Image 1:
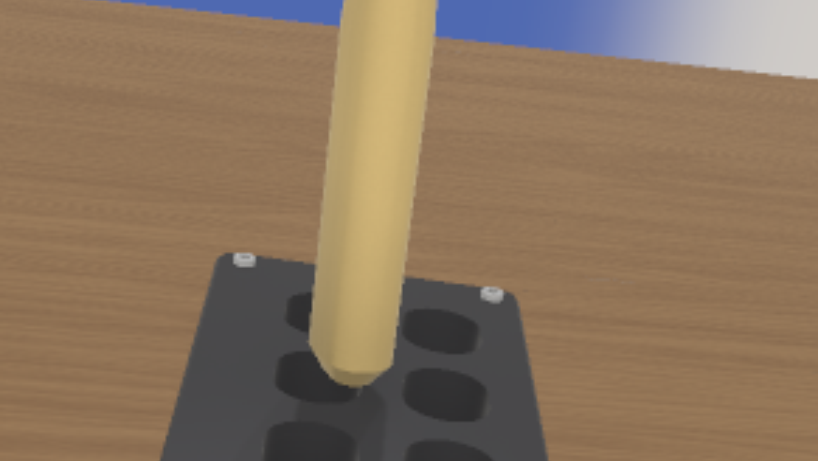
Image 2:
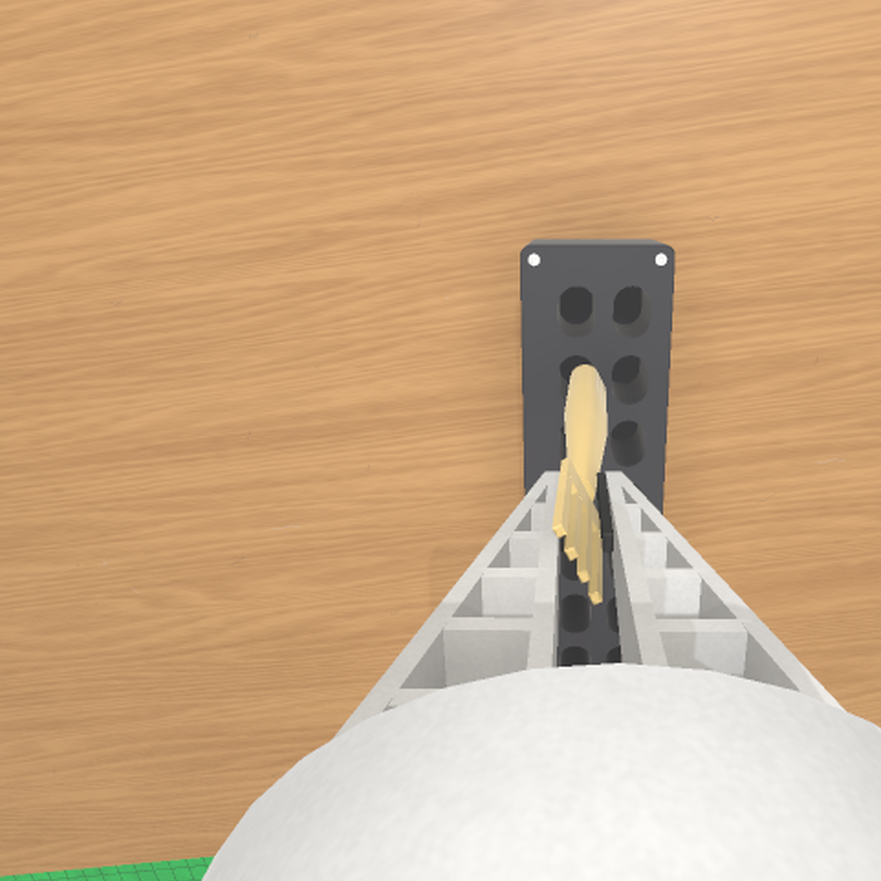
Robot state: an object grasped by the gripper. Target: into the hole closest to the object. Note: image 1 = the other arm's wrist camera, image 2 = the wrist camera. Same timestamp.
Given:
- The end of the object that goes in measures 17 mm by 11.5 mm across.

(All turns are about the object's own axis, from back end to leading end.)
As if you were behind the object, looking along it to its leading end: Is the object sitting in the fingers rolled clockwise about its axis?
No
